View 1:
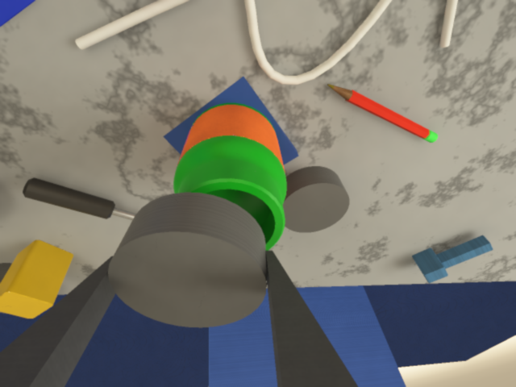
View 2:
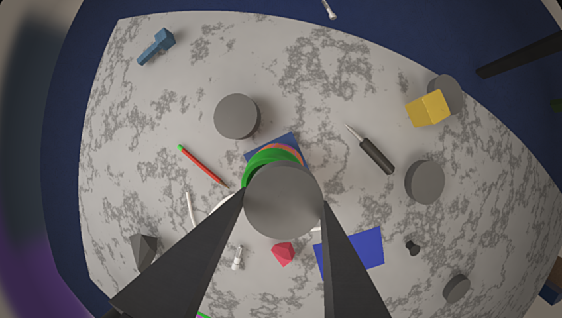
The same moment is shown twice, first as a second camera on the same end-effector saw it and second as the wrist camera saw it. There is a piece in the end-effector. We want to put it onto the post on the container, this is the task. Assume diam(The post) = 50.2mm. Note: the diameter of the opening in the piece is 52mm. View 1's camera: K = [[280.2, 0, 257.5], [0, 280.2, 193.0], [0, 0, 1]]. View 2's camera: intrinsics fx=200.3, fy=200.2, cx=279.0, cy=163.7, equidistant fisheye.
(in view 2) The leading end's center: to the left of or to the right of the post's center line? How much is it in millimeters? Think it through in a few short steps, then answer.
Leading end at [283, 195], post at [270, 188]
Gap along the axis ≈ 10.7 mm
Pushed straight on, it lands at [284, 190]
Its miss has a component of 14.6 px to the right
Scale that way ≈ 1.23 px/mm
Offset = 14.6 / 1.23 = 11.9 mm
So: Right, 11.9 mm
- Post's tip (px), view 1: [228, 226]
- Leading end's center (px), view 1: [198, 245]
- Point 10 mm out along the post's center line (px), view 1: [228, 243]
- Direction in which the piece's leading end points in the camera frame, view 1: [0.00, -0.60, 0.80]
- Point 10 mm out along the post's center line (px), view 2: [268, 192]
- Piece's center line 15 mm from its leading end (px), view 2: [283, 203]
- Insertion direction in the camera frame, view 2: [0.08, -0.21, 0.98]
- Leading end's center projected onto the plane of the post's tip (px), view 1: [201, 227]
